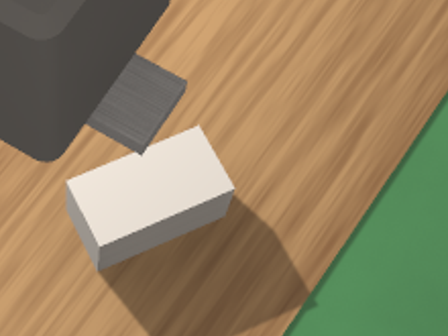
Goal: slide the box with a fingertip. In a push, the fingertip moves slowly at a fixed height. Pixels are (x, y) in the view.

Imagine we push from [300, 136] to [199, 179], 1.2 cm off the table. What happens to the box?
It slides along with almost no turn.
